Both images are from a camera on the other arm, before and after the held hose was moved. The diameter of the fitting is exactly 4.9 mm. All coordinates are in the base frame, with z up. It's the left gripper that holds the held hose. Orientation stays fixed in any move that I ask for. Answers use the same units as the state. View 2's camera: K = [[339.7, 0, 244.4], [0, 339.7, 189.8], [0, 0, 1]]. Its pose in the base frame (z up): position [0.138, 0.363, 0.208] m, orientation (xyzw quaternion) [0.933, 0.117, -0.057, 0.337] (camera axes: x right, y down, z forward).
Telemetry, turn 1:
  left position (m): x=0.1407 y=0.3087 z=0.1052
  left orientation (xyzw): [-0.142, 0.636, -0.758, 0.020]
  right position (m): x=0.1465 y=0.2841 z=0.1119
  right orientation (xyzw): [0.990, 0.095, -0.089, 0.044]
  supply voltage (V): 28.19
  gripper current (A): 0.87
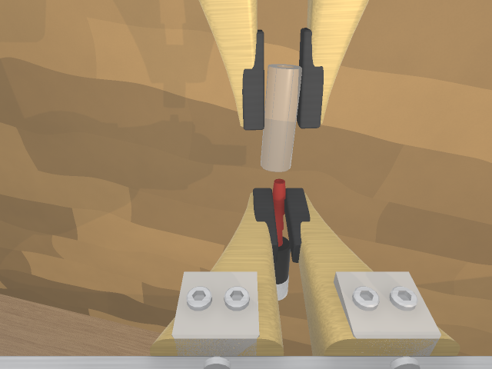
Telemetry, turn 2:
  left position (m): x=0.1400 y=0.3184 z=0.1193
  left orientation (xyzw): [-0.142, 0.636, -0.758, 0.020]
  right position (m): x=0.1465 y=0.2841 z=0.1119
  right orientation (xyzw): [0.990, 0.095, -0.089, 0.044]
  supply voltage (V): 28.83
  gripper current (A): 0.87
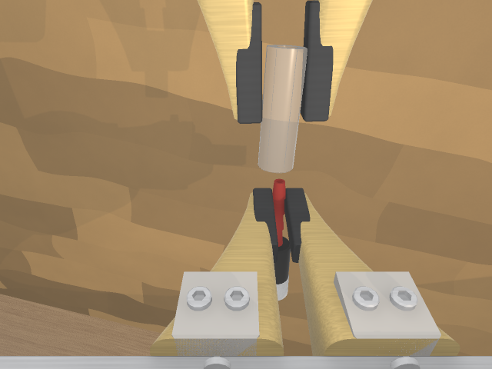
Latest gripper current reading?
0.87 A
